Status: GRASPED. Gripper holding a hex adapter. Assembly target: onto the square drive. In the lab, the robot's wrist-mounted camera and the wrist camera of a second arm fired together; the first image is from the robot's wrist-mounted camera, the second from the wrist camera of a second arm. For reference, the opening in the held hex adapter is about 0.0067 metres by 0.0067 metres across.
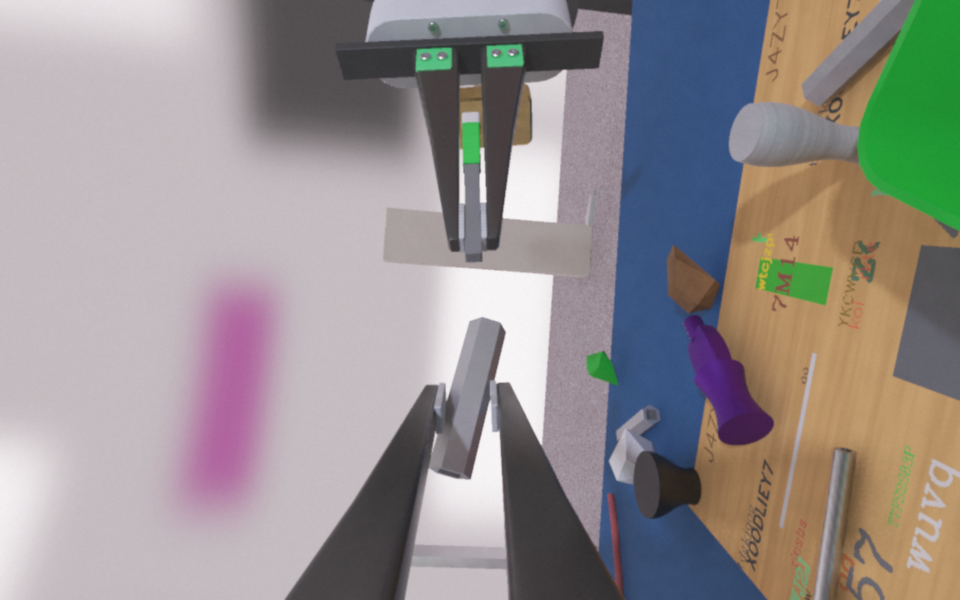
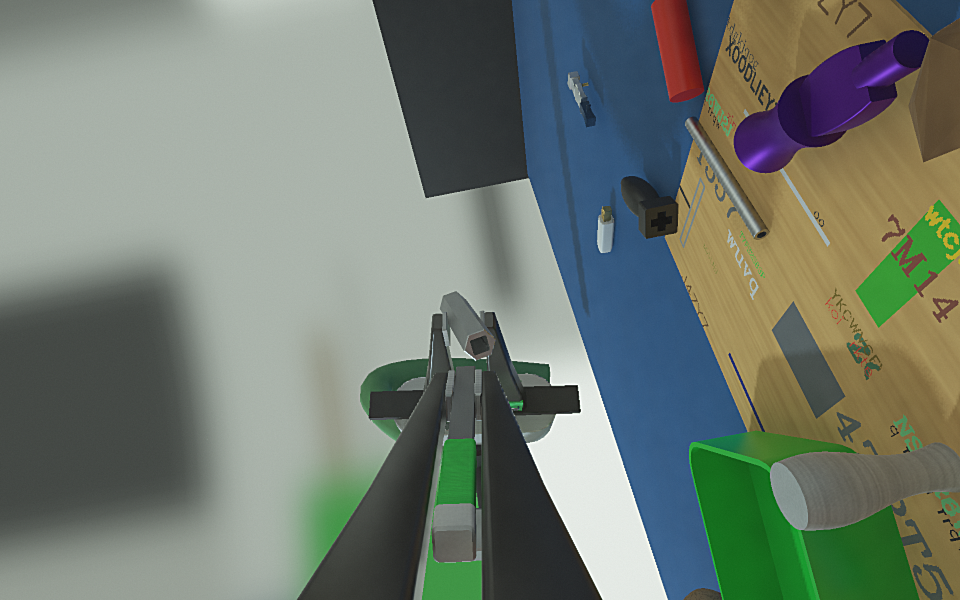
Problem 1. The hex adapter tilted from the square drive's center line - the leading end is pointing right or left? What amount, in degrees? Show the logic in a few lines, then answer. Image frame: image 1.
Leading end at (488, 325)
30 mm back along its center line: (466, 409)
If it were straight, that would be at (491, 409)
The difference has a component of 24.9 px left
At about 3.24 px/mm, that's 24.9 / 3.24 = 7.7 mm
Its rear end leans asin(7.7 / 30) = 15° that way, so its leading end points right
Answer: 15° right

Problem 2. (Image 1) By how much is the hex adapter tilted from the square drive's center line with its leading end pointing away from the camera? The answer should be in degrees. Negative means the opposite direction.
-4

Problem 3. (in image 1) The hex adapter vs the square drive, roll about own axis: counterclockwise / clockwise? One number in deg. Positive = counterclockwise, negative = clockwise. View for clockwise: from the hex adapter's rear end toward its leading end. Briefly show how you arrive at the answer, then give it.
Across its leading end, its midline runs from (470, 320) to (505, 331)
Matched to the square drive, that would run from (470, 322) to (506, 329)
So it's rolled about 14° clockwise
Answer: -14

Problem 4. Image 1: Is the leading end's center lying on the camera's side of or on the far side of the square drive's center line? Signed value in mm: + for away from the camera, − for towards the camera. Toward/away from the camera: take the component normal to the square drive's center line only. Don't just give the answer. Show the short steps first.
Image 1: leading end at (488, 325), square drive at (473, 258)
Image 2: leading end at (480, 345), square drive at (466, 374)
Let g be the gap along the axis, d the offset away from image 1's camera, and s the offset to the right in image 1
s ≈ 4.4 mm
In image 1 it looks 22.8 mm out along the axis: 0.78 g + 0.62 d - 0.01 s = 22.8
In image 2 it looks 11.4 mm out along the axis: 0.39 g + 0.91 d + 0.12 s = 11.4
Solving: g = 30.0 mm, d = -0.9 mm
Answer: -0.9
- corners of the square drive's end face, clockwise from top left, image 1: (466, 253), (480, 253), (481, 262), (466, 262)
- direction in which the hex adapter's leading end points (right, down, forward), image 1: [0.23, -0.85, 0.47]
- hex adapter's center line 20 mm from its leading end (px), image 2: (467, 326)
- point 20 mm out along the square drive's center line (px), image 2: (467, 352)
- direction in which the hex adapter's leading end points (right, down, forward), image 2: [0.26, 0.31, -0.92]
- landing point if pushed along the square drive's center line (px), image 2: (479, 376)
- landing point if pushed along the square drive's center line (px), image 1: (485, 256)
